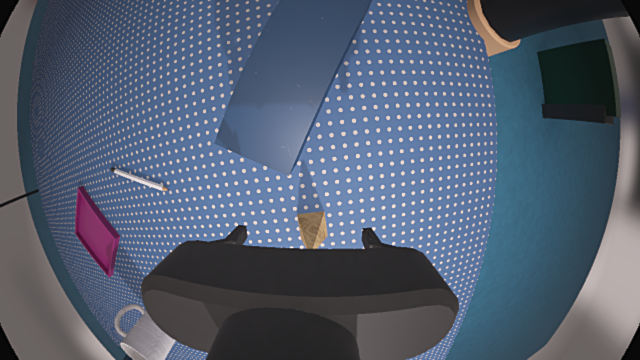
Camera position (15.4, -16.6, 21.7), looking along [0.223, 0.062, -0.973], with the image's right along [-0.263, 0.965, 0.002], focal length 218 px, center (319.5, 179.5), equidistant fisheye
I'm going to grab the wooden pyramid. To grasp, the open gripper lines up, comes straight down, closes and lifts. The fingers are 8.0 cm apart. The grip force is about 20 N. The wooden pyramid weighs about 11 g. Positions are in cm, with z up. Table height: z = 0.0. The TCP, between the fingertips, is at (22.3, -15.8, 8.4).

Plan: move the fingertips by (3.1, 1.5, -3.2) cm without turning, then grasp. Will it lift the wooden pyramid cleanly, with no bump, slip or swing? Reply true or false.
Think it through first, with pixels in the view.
Open fingertips: (269, 249) and (359, 250)
Their height above the table: 5.2 cm
Way in: clear.
The fingers overlap it by 0.5 cm from their tips.
Width at the pads: 0.5 cm
Once gripped, the pads press on it about 15° from head-on.
Weight: about 11 g
Center of mass: (311, 231), 0.0 cm horizontally from the middle of where it's gripped
The pads can hold that.
Answer: true

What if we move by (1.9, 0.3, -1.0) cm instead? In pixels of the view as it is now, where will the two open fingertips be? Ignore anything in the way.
(251, 246) and (355, 249)

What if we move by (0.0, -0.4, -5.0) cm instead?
(259, 205) and (347, 207)

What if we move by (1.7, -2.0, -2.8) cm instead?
(233, 226) and (326, 230)

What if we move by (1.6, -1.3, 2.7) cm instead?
(213, 263) and (339, 272)

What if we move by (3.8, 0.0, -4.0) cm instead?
(254, 246) and (340, 249)

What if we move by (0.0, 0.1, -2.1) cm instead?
(255, 219) and (357, 221)

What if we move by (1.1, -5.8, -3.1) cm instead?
(197, 207) and (283, 211)

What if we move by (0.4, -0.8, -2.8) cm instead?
(247, 217) and (344, 220)
